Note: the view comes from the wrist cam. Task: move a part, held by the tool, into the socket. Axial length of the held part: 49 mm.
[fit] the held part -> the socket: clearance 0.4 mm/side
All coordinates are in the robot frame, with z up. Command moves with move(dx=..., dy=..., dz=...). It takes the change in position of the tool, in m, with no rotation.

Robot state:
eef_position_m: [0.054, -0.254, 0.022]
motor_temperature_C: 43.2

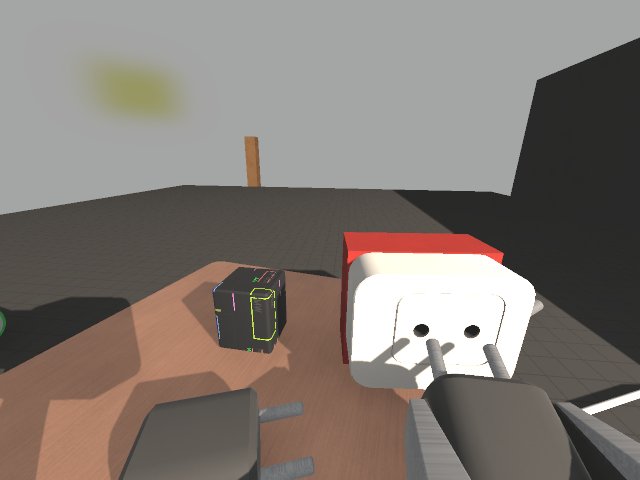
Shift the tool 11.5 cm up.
move(dx=0.000, dy=0.000, dz=0.115)

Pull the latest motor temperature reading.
43.2 C
